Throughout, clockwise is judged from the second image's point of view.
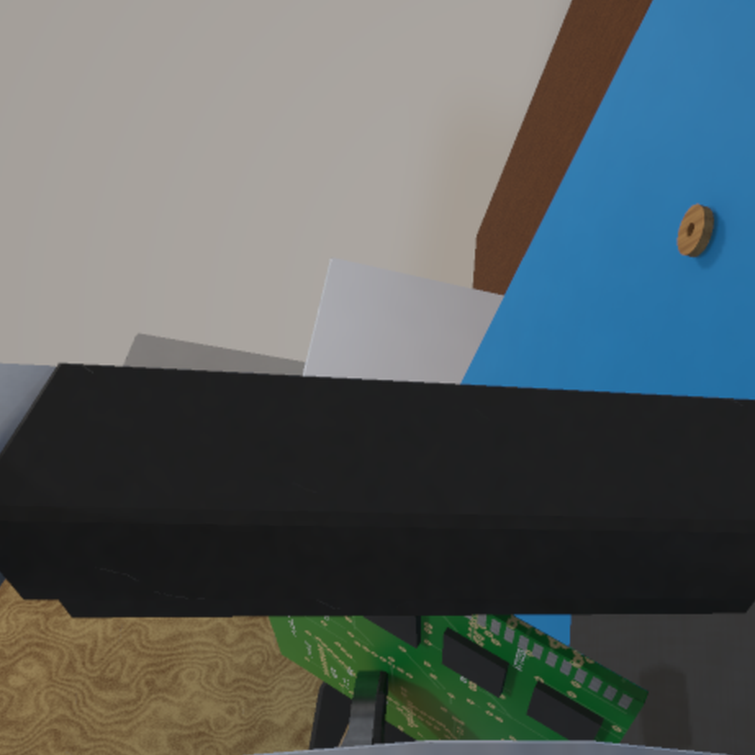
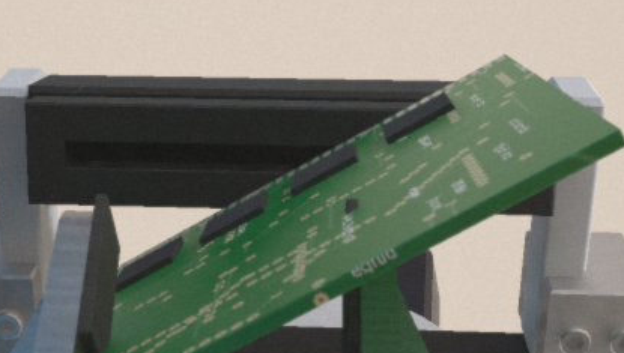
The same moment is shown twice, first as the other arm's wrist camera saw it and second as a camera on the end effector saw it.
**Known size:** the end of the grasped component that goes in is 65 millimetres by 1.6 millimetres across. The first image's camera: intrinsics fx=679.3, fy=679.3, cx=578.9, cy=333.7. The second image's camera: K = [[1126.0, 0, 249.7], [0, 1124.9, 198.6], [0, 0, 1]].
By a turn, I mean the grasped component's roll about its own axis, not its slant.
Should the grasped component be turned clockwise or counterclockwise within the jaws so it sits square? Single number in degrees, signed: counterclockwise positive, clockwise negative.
-30
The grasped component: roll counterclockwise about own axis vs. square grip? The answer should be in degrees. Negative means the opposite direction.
30
